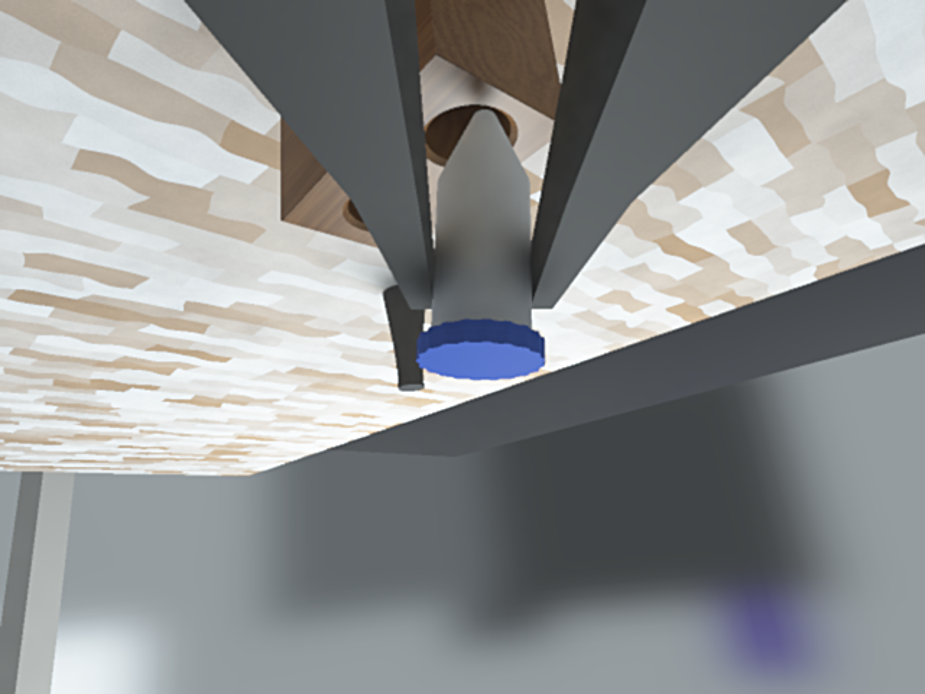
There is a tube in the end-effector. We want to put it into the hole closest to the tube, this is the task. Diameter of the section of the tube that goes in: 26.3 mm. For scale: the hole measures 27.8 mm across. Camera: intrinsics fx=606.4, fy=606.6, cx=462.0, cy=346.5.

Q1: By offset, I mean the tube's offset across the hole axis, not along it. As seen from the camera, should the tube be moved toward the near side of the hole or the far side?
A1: far
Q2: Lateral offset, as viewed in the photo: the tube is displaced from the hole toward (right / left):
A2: Right
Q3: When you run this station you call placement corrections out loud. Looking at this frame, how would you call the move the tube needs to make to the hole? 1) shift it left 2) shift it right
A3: 1
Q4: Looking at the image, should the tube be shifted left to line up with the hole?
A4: Yes
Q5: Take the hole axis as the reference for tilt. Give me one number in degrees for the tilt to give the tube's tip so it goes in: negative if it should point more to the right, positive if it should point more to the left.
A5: +7°
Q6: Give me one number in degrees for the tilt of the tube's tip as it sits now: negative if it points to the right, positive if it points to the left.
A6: -7°
